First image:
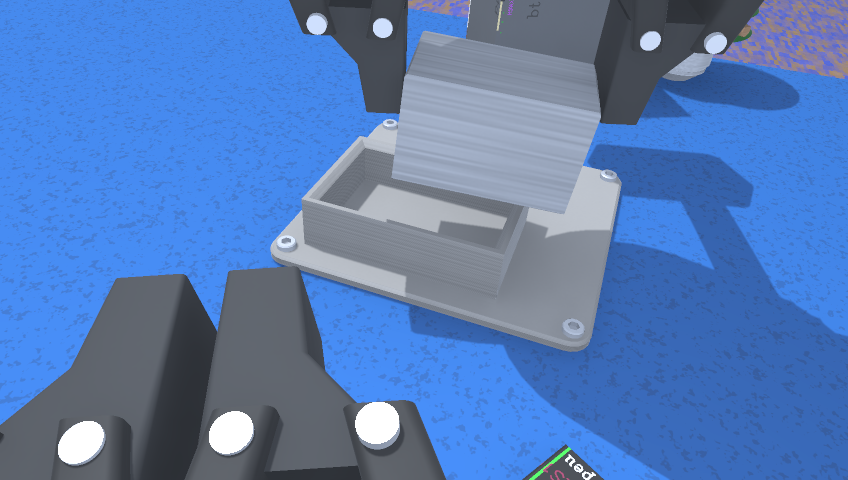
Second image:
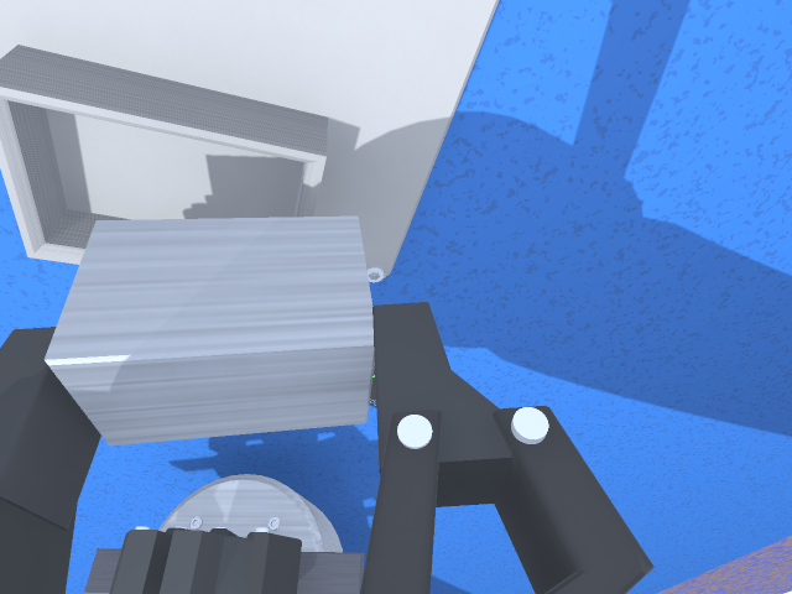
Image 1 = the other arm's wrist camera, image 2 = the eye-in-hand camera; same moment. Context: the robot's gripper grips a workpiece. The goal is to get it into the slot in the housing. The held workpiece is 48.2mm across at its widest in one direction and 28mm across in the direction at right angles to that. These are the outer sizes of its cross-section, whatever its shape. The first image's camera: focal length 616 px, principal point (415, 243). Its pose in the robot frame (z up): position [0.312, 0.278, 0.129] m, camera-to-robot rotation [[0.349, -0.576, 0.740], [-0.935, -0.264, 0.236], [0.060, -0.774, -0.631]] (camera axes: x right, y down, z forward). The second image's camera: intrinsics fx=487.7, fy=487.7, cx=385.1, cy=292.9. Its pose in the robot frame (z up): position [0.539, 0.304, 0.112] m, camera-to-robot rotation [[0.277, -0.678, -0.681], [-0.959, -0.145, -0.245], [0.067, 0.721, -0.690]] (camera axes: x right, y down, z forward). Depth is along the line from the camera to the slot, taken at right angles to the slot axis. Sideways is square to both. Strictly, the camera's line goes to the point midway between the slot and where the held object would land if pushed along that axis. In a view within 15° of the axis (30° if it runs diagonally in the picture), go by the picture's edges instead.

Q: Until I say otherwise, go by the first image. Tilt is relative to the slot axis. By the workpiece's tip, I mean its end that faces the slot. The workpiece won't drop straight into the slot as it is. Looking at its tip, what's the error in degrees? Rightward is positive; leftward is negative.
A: -4°
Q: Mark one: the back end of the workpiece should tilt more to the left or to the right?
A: left
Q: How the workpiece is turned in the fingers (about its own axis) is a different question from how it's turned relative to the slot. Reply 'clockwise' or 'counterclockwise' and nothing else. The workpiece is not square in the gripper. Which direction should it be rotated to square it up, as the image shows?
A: counterclockwise
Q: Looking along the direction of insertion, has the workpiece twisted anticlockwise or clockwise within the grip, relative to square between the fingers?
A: clockwise
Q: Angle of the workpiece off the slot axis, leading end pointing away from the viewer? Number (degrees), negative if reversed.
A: 3
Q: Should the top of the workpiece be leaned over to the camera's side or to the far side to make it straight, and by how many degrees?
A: To the far side, 3 degrees.
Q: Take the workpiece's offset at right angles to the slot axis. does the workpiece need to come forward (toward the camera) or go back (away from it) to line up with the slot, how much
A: back, 5.8 mm
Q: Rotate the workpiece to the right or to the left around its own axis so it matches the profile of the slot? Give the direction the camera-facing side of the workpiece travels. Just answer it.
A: Left
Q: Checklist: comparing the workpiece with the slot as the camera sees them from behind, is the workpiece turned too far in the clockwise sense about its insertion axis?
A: No
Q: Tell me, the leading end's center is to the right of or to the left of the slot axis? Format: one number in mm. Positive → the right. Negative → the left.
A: 16.7
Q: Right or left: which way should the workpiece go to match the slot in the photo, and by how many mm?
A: Left, 16.7 mm
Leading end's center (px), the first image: (481, 169)
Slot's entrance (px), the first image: (423, 188)
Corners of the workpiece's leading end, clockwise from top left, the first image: (410, 129), (560, 160), (561, 214), (393, 178)
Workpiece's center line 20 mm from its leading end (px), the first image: (496, 108)
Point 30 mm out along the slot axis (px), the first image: (430, 99)
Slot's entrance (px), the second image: (167, 210)
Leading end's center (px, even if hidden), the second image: (241, 267)
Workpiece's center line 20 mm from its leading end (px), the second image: (236, 343)
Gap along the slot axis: 12.7 mm
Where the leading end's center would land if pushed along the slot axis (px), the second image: (249, 229)
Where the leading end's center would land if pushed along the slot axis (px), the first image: (476, 204)
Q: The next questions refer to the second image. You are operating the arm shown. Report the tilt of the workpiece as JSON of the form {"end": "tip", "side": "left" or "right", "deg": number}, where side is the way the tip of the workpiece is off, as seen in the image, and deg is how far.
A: {"end": "tip", "side": "left", "deg": 5}
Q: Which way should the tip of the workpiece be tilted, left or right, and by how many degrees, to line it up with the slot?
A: Right, 5 degrees
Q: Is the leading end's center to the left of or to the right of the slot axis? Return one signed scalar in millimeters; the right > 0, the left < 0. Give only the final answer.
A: 17.6
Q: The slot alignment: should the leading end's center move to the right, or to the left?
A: Left
